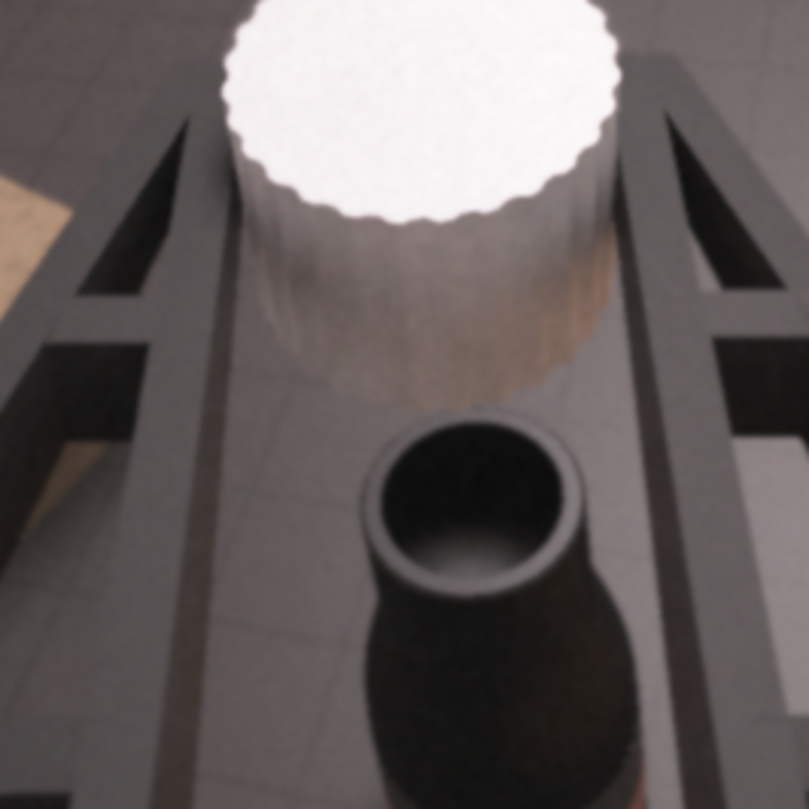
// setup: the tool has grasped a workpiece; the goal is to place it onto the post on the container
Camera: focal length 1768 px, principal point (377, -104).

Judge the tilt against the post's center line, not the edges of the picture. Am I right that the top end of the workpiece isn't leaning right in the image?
No

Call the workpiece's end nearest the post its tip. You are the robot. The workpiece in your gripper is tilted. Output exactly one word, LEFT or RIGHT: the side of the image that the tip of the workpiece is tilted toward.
LEFT

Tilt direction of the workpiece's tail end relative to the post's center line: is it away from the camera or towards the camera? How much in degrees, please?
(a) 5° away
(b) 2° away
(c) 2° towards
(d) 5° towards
d

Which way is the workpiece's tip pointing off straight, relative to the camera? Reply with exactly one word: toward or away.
away

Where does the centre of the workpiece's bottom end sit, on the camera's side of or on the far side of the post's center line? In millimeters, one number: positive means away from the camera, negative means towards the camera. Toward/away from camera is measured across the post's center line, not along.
-5.9

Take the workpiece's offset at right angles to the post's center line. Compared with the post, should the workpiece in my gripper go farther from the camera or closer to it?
It should go farther from the camera.
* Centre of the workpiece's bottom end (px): (435, 259)
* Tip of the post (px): (471, 496)
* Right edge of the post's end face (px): (583, 479)
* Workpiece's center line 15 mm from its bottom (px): (422, 101)
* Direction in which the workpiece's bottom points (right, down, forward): [0.07, 0.77, 0.63]
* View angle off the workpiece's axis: 39°
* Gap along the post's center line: 32.9 mm
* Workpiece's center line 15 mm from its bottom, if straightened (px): (408, 87)
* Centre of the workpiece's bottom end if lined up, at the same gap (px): (425, 197)
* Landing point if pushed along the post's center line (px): (481, 560)
